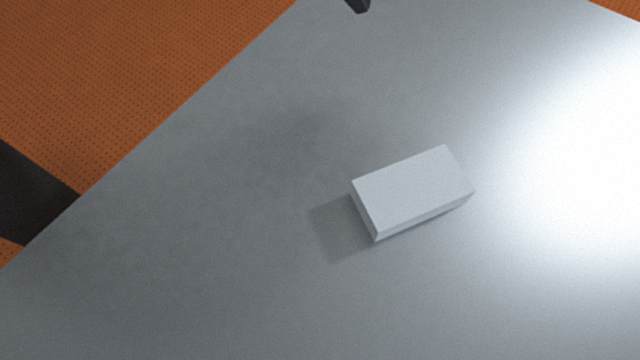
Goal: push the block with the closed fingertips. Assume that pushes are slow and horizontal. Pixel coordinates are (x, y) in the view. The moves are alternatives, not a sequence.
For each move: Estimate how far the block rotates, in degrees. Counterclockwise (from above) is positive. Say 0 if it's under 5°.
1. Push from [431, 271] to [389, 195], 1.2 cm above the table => -43
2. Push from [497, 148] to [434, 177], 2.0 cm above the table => 0
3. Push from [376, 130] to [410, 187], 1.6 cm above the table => 0
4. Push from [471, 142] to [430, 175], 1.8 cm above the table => 0
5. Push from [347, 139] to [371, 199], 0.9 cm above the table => 20
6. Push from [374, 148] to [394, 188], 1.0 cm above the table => 17
